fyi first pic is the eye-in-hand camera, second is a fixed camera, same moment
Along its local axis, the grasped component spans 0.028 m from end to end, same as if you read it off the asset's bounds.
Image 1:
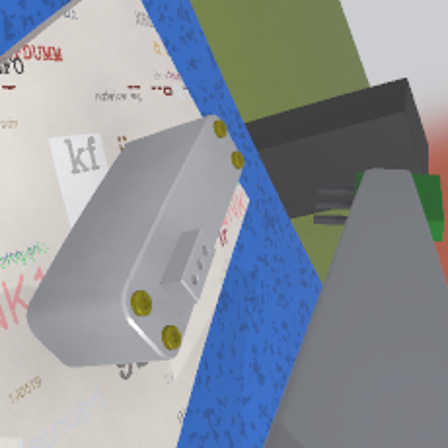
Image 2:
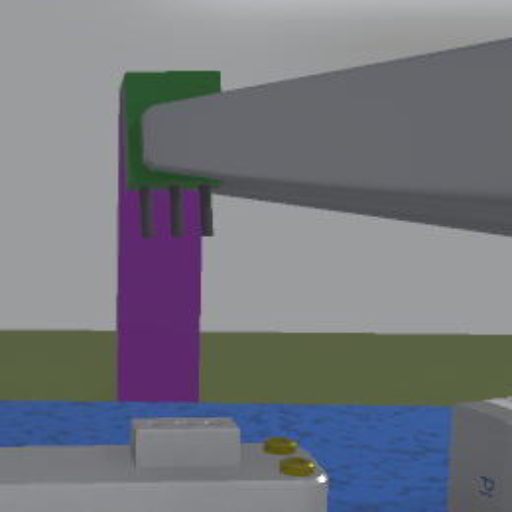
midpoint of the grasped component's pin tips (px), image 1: [316, 204]
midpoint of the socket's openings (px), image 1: [200, 264]
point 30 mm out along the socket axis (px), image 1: [308, 242]
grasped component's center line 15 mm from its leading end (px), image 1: [383, 206]
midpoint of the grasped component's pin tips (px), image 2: [177, 236]
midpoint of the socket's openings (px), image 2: [184, 423]
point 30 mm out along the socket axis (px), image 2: [188, 257]
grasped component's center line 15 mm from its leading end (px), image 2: [173, 149]
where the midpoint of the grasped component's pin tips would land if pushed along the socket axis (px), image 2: [173, 435]
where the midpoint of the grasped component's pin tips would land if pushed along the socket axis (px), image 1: [188, 234]
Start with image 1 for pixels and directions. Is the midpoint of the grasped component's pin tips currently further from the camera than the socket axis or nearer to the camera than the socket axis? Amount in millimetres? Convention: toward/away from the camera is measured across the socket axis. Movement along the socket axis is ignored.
2.4 mm nearer
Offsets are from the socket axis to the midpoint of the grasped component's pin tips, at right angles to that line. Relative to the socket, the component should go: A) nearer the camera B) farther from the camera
B
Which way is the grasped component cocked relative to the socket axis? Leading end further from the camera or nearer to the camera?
nearer
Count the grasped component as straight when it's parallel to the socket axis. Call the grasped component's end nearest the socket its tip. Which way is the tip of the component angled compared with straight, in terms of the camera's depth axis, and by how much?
Toward the camera, 12.6°
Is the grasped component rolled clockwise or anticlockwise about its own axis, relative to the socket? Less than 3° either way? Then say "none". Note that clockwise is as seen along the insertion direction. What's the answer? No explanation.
none
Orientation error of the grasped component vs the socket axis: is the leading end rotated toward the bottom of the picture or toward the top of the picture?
up
